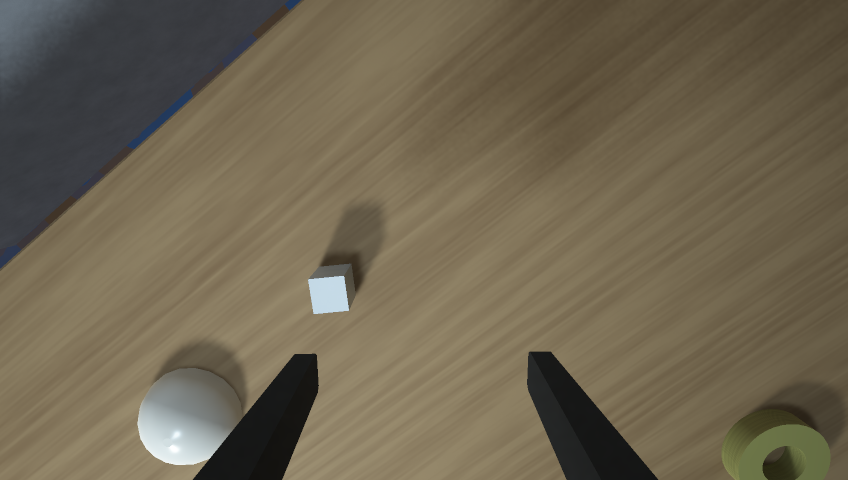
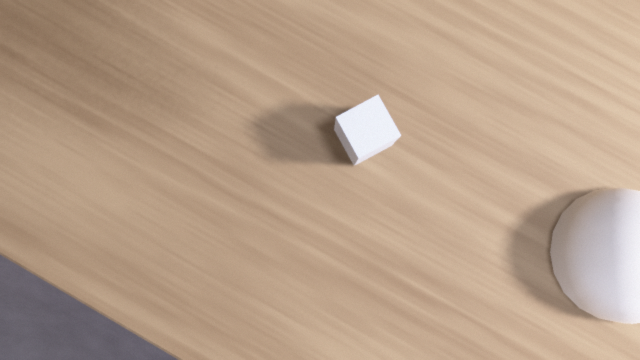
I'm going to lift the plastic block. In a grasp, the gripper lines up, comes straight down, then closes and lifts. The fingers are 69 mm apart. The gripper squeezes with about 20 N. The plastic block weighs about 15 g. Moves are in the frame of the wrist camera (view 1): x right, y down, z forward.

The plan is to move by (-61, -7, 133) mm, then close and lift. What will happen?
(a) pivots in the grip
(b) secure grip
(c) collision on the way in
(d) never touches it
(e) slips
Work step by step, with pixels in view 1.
Open fingertips: (271, 296) and (381, 295)
Their height above the table: 35 mm
Way in: clear.
Between the pads: nothing. They close 4 mm short of it.
Answer: d
